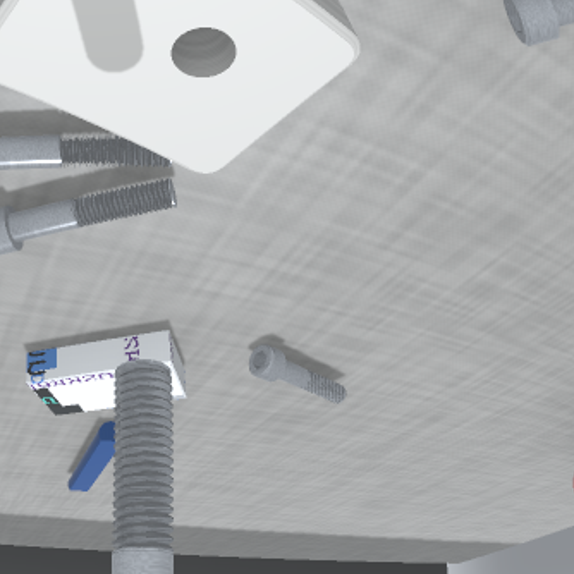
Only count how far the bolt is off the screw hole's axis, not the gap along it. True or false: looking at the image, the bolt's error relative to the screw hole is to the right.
False
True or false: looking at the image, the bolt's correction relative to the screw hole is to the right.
True
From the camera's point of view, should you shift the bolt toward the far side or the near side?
The near side
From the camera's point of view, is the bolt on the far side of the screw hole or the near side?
The far side
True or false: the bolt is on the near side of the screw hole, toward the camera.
False
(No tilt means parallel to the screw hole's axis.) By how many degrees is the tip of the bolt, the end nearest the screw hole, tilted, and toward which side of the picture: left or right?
3° to the right
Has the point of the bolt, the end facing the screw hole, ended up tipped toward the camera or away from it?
Toward the camera
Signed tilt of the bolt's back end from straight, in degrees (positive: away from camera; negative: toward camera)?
+2°
